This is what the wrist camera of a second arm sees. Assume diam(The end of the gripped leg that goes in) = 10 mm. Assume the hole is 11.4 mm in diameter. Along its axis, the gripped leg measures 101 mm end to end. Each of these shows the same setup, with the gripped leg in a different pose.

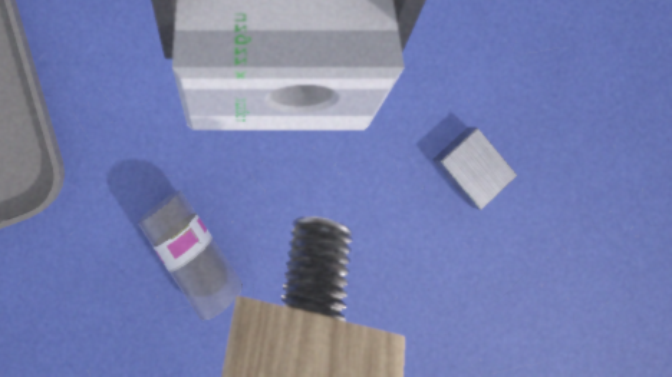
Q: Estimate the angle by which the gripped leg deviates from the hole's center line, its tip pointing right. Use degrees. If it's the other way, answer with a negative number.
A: 11
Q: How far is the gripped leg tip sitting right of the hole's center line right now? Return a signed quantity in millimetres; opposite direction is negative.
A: 2.0
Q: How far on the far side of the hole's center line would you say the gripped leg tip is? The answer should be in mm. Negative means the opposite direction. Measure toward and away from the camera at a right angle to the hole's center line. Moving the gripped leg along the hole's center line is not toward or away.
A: 4.6
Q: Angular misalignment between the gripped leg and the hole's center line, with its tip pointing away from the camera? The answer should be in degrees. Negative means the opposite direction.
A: 7
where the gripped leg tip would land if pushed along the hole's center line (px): [313, 108]

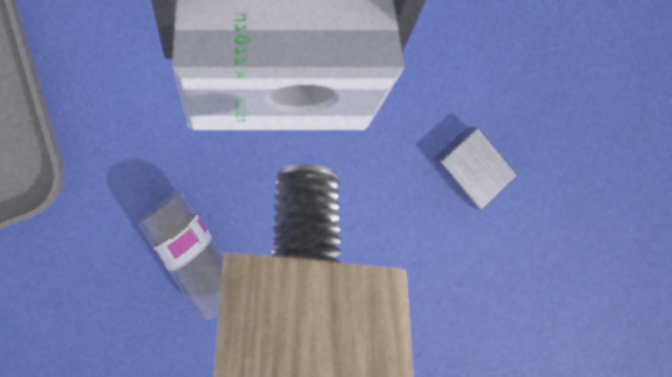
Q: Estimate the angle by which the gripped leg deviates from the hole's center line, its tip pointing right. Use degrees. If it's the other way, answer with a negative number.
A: 4
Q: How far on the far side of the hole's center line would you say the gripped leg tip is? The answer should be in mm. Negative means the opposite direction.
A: -4.8
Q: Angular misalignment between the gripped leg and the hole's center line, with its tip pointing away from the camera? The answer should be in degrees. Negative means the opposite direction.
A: 5
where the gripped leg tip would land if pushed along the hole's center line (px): [301, 88]

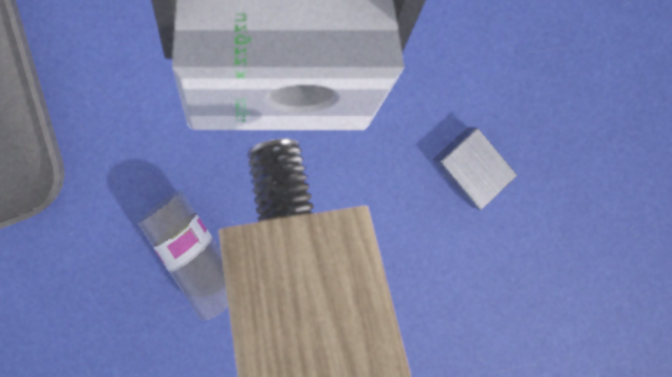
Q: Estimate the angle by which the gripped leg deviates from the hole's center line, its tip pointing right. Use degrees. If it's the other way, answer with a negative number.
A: -9
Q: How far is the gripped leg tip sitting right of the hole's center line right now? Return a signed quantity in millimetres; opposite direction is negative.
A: -5.4
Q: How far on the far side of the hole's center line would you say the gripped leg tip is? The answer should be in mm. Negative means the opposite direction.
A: 4.9
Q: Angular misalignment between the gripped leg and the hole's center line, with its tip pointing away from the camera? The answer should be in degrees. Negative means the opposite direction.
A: 2
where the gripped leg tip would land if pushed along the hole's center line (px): [272, 110]

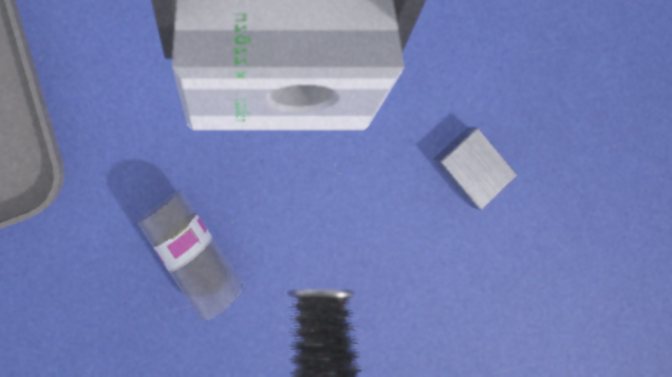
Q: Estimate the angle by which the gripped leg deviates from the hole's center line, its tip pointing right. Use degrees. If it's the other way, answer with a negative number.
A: 0
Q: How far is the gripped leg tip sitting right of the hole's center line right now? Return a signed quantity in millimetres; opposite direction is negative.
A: 1.0
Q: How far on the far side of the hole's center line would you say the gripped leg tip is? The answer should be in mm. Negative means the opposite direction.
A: -1.9
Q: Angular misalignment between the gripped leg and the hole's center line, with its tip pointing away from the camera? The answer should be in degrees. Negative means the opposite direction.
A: -2
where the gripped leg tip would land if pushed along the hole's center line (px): [307, 95]

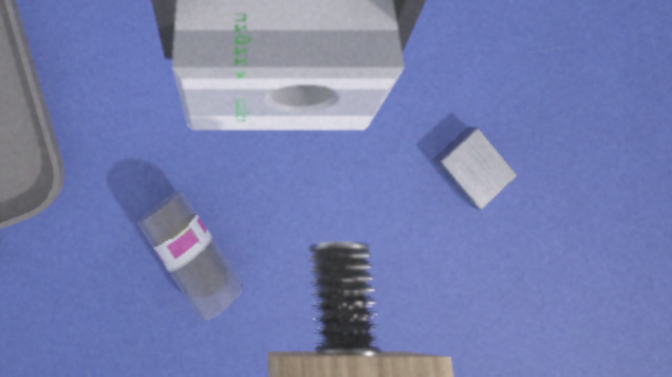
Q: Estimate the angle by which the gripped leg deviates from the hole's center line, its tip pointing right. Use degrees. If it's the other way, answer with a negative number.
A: 0
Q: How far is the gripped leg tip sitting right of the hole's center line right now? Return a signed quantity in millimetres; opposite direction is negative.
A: 4.2
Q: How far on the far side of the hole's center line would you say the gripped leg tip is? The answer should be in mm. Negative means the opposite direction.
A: 3.0
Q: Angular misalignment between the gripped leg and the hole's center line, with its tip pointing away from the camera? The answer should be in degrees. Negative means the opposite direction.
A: 0
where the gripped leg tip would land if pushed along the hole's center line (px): [326, 104]

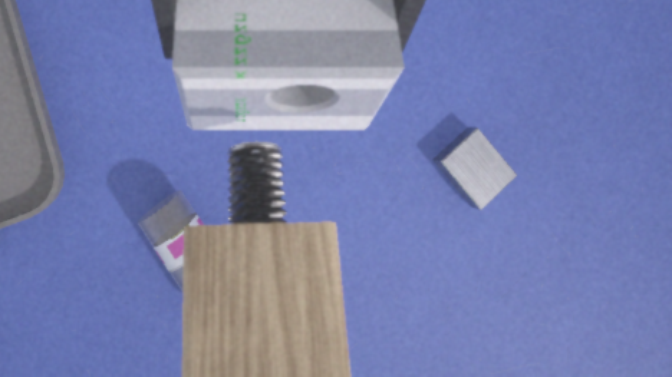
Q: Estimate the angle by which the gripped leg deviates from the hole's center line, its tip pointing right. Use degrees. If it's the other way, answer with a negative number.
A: -2
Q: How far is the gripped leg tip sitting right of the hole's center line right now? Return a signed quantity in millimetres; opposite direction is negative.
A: -8.6
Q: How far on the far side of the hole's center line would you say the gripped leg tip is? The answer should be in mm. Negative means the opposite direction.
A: 4.6
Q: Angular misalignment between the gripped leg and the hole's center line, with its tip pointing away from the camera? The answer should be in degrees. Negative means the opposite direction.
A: 0
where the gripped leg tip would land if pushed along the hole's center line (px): [254, 110]

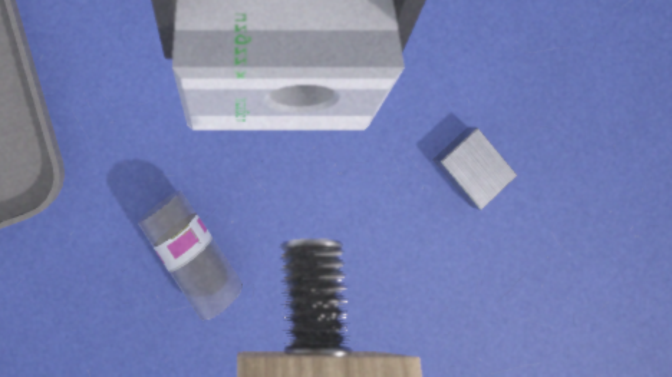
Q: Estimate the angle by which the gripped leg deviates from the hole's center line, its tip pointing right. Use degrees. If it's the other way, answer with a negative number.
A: 0
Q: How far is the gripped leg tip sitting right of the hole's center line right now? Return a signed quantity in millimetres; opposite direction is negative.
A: 0.0
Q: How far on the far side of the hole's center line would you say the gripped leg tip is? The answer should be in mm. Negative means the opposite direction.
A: 0.0
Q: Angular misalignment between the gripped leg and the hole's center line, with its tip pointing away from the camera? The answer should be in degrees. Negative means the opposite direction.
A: 0
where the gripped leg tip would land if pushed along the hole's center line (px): [302, 99]

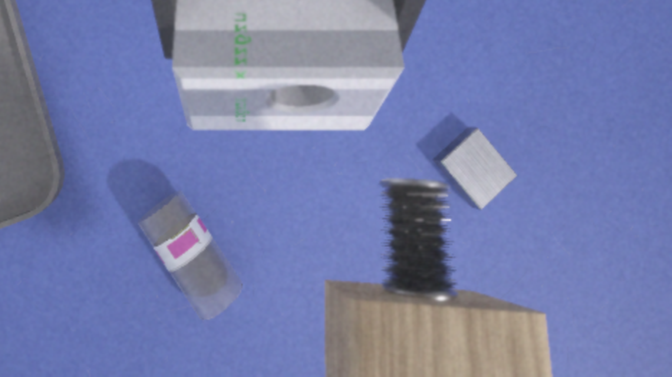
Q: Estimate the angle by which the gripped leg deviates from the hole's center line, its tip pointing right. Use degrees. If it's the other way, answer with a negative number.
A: 6
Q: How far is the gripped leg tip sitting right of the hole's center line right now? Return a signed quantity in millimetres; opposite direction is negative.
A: 15.8
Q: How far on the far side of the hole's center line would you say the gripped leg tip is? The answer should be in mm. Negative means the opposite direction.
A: -7.3
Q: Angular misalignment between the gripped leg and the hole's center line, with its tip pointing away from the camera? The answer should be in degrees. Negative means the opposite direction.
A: -9
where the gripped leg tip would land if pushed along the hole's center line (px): [396, 74]
